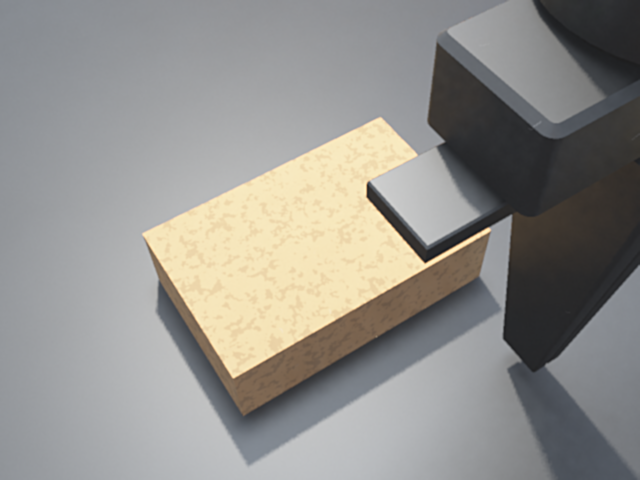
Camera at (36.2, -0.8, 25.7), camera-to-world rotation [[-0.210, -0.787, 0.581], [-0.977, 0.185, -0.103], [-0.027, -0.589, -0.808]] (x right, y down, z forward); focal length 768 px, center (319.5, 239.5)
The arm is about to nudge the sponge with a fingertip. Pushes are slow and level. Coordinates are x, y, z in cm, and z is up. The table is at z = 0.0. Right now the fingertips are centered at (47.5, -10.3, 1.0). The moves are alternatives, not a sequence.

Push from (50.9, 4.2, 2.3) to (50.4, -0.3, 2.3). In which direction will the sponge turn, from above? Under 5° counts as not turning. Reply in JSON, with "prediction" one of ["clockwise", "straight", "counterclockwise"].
{"prediction": "counterclockwise"}

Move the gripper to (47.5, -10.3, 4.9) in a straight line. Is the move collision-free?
Yes.

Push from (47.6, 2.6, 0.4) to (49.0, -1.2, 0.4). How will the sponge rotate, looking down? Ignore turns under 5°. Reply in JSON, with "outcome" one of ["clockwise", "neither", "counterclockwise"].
{"outcome": "counterclockwise"}

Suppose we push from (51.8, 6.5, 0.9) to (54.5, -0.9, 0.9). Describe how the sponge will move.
It slides, and turns clockwise by about 10° (seen from above).

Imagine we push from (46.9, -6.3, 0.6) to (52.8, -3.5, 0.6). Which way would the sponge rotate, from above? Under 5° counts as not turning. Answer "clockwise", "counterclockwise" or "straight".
straight

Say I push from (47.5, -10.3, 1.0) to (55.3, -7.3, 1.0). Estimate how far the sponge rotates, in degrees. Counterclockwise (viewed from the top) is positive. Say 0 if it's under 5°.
38

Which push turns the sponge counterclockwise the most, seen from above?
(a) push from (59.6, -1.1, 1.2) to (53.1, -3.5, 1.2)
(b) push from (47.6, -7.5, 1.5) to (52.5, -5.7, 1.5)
(b)

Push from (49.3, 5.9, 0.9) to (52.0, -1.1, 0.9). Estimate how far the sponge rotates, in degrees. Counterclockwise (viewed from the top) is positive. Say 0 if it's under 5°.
0

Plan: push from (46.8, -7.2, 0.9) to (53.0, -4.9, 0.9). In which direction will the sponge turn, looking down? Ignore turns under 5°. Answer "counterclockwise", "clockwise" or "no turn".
counterclockwise
